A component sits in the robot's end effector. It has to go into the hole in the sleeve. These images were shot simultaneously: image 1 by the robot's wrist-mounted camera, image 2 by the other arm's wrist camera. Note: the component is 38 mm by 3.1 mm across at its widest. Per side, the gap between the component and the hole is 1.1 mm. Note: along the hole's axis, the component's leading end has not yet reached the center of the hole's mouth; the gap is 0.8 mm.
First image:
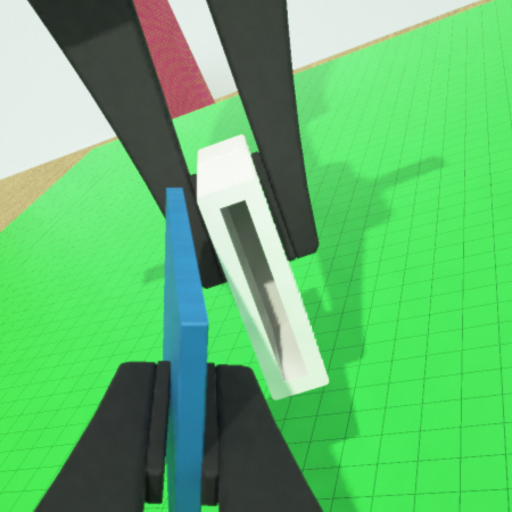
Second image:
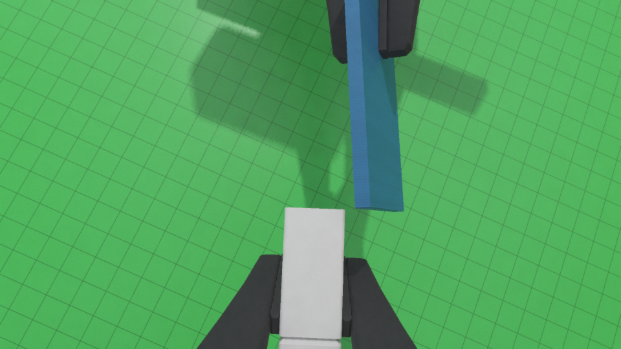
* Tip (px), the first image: (172, 280)
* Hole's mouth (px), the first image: (265, 294)
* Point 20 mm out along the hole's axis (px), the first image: (275, 342)
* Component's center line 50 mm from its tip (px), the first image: (184, 422)
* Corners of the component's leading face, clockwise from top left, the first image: (166, 187), (182, 187), (177, 367), (162, 367)
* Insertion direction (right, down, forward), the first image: [0.02, -0.29, 0.96]
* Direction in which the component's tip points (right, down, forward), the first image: [-0.05, -0.27, 0.96]
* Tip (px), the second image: (383, 210)
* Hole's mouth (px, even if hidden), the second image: (314, 212)
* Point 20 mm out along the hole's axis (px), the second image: (317, 137)
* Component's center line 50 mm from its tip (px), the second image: (372, 12)
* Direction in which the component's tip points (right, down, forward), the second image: [0.04, 0.99, -0.13]
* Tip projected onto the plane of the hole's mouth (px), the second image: (383, 213)
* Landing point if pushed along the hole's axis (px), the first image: (172, 278)
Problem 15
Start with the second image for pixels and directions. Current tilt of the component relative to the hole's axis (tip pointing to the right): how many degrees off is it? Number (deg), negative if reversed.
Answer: 4
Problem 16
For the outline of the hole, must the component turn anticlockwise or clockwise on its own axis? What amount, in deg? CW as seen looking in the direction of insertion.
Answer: Anticlockwise, 22°
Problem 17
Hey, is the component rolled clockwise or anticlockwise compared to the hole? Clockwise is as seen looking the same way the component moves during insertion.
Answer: Clockwise
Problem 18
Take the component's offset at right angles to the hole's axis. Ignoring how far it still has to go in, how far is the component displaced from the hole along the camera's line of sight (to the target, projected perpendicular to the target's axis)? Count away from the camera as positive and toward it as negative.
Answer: -8.2 mm
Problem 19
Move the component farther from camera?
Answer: Yes
